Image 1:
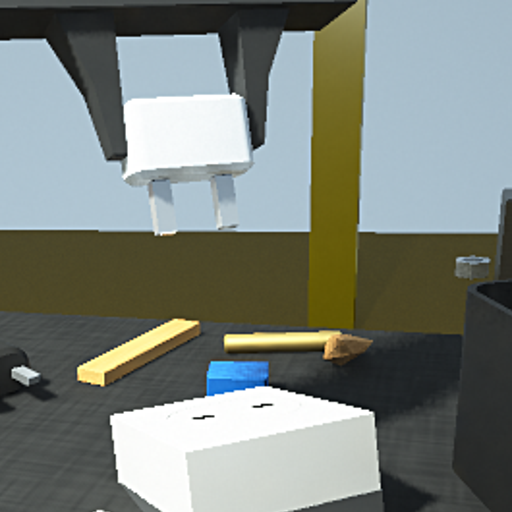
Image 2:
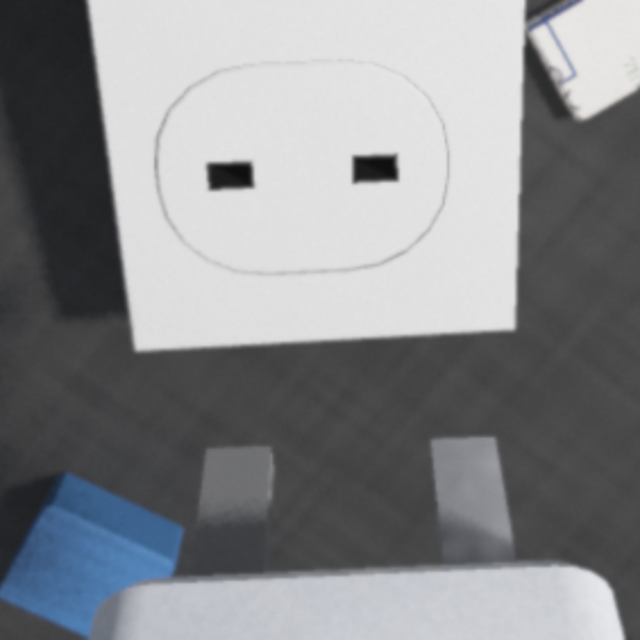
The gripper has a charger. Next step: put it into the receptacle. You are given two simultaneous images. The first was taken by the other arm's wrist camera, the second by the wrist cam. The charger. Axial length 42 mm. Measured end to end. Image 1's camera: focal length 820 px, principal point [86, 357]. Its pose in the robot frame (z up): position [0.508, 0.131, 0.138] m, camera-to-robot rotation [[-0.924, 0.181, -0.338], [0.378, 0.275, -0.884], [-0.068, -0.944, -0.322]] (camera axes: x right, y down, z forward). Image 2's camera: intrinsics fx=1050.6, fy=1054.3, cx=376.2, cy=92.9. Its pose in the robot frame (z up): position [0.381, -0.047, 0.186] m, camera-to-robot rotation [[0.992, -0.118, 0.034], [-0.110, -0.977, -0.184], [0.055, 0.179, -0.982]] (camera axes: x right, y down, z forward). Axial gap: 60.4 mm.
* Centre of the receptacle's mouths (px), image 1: [233, 411]
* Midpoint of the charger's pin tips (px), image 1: [197, 231]
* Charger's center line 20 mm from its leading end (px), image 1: [188, 170]
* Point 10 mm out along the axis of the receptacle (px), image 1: [229, 381]
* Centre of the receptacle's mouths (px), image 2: [303, 172]
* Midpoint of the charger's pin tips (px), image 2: [351, 453]
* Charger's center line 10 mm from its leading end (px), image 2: [353, 540]
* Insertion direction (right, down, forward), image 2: [-0.06, -0.38, 0.92]
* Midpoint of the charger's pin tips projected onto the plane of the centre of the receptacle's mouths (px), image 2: [336, 176]
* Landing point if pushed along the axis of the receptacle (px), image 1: [218, 413]
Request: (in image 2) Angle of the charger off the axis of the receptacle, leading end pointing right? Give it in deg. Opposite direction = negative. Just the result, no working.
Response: 1.3
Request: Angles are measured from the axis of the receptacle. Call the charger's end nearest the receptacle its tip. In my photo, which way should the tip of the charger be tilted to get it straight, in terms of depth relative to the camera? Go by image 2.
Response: Away from the camera
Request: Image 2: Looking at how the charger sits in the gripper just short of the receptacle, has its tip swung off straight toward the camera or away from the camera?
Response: Its tip has swung 7.3° toward the camera.
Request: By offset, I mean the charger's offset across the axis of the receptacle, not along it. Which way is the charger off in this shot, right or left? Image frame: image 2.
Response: It's off to the right.
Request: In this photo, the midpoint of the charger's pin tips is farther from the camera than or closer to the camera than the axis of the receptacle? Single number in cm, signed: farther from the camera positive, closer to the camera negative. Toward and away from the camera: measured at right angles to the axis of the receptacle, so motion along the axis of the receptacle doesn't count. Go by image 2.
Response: 0.10
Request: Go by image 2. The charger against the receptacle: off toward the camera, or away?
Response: away
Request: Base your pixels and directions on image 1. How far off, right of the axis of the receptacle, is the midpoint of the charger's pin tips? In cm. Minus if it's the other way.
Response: -0.50
